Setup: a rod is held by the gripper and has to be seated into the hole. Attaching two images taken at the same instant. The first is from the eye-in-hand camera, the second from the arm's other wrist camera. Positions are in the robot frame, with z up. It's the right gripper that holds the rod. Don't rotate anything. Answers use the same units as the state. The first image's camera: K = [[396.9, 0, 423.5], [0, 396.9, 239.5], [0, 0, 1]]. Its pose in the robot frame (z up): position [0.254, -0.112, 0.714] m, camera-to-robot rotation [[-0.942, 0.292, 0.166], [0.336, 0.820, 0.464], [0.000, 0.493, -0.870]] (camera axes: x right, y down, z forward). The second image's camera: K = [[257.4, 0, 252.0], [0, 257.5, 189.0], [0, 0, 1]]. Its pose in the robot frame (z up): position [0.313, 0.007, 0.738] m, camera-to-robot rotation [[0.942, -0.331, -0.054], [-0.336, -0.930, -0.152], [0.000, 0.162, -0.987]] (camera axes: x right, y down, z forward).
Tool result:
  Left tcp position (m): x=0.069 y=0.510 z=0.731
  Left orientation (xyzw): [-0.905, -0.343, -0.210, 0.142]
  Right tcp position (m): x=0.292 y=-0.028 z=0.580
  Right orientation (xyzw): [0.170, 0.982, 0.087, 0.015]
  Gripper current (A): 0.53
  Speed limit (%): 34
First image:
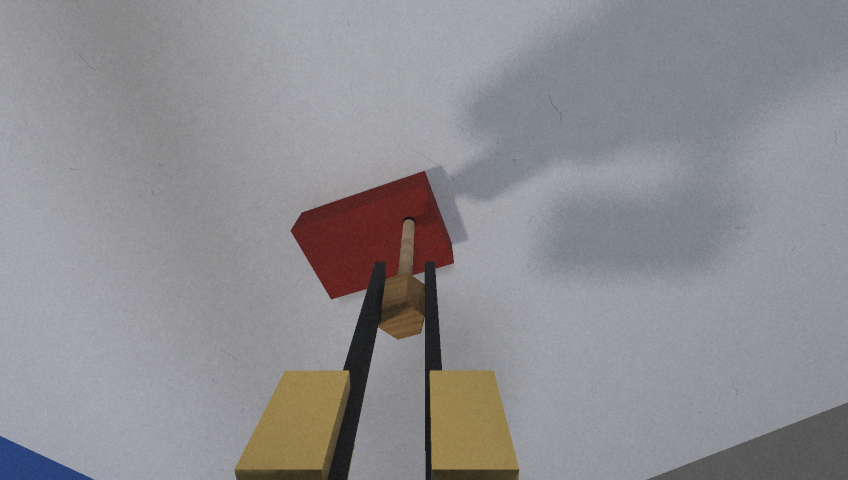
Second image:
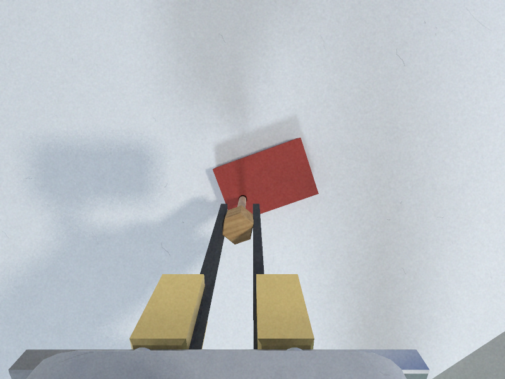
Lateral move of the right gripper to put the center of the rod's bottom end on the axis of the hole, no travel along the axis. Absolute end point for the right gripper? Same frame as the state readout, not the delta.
x=0.292 y=-0.028 z=0.580
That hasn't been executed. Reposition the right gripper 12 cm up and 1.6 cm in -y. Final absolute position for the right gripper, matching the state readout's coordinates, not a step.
x=0.292 y=-0.044 z=0.700
